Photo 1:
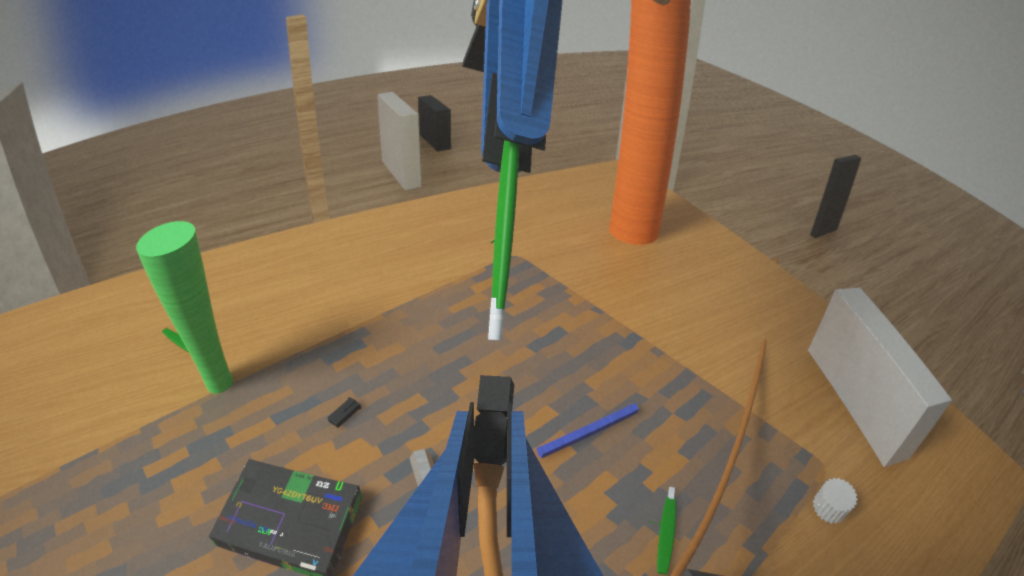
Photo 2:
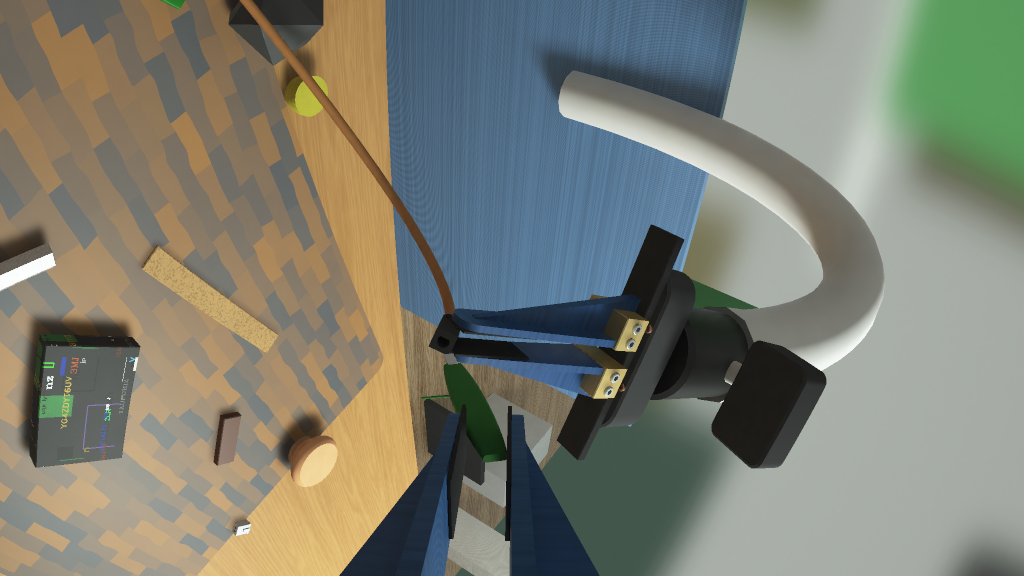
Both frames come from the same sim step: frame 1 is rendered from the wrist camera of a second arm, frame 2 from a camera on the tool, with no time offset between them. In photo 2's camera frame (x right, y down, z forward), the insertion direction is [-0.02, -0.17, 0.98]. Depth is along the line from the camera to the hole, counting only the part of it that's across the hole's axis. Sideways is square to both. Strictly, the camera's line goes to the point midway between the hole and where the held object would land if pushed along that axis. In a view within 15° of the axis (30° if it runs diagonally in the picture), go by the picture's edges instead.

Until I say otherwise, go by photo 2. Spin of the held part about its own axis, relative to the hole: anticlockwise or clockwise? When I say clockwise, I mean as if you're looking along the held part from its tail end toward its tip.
anticlockwise
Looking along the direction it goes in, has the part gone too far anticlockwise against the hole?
Yes
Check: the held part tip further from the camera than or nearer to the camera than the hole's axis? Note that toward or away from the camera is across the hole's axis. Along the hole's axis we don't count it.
further
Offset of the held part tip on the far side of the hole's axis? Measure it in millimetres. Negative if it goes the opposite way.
1.5
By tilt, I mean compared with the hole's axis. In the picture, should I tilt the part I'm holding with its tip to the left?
No
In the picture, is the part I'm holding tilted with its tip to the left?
Yes
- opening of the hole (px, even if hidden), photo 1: (497, 380)
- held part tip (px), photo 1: (495, 340)
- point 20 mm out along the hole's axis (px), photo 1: (504, 313)
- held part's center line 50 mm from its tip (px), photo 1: (509, 169)
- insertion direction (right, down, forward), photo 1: [-0.09, 0.91, -0.41]
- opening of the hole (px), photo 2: (443, 341)
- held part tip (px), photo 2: (448, 356)
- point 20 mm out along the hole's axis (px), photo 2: (437, 357)
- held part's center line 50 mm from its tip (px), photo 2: (480, 425)
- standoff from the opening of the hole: 10.5 mm
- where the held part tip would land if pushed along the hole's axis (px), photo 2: (450, 348)
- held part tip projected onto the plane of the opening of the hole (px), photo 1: (491, 376)
